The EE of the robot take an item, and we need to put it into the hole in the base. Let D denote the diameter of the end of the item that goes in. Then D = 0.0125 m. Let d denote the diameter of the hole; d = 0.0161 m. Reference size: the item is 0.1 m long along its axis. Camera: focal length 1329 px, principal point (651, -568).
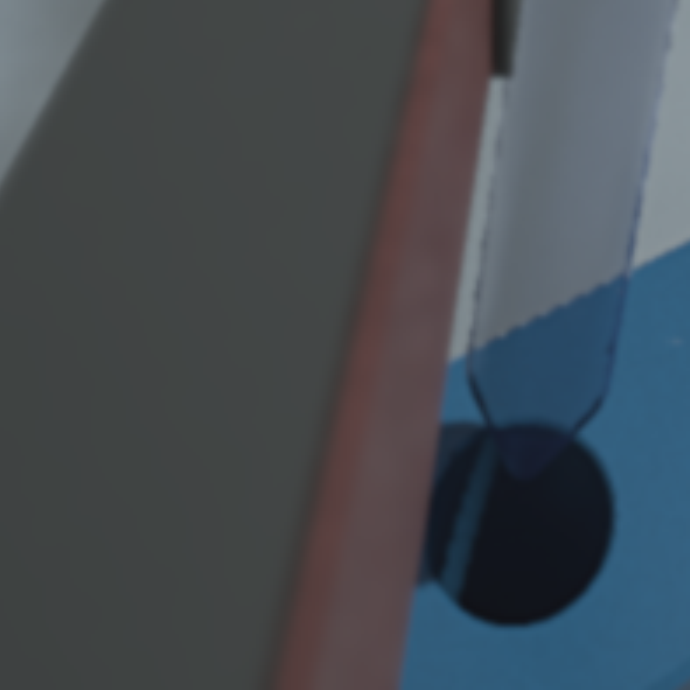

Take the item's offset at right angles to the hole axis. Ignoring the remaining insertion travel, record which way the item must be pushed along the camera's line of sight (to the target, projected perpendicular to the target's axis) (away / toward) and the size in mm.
Toward, 3 mm
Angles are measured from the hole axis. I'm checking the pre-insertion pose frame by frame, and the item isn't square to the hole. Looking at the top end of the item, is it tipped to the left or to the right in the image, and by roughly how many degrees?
To the right, about 6.9°
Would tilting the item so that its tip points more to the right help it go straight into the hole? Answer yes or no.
yes
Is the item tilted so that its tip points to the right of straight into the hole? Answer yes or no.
no
